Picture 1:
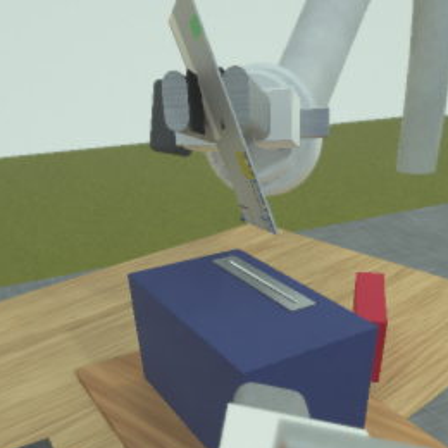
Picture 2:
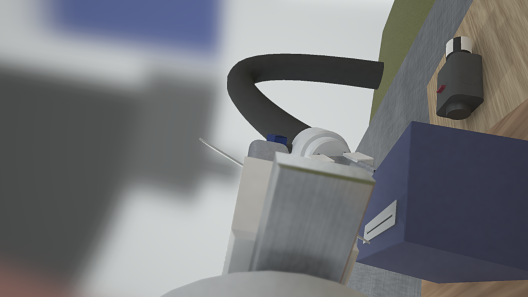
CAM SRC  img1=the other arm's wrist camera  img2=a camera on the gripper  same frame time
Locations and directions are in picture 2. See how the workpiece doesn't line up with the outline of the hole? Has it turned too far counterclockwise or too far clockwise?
clockwise

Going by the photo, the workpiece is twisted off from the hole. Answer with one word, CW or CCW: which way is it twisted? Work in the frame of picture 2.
CW

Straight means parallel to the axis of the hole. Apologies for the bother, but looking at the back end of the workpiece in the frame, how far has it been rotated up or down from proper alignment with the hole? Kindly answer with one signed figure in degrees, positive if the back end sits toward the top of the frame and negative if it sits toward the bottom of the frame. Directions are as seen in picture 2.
+18°

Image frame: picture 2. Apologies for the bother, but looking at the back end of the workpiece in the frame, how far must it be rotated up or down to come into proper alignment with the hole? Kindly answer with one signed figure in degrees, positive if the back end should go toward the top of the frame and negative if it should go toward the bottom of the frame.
-18°

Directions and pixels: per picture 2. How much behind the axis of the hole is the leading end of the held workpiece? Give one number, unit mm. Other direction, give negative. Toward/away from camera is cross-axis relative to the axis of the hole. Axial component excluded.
-16.8

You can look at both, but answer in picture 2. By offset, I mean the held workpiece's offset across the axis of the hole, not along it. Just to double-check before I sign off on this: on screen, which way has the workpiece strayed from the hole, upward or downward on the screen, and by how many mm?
Downward, 6.8 mm

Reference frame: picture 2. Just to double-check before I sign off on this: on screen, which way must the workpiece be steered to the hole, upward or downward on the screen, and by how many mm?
Upward, 6.8 mm

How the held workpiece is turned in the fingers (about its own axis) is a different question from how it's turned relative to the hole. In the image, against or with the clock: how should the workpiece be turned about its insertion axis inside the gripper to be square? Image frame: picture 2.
with the clock

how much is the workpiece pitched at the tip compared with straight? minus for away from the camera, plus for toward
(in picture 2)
-13°

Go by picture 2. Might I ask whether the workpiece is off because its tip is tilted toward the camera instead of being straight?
No
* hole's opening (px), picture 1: (259, 280)
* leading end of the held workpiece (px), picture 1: (261, 228)
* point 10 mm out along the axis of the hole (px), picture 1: (259, 257)
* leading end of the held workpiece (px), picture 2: (349, 231)
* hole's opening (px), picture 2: (377, 225)
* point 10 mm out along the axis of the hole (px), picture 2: (359, 220)
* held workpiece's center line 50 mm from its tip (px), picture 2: (267, 181)
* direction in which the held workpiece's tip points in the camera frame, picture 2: [0.85, 0.52, -0.02]
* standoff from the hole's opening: 16.5 mm
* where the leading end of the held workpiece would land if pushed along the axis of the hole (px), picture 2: (382, 239)
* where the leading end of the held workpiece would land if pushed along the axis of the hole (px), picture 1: (261, 264)
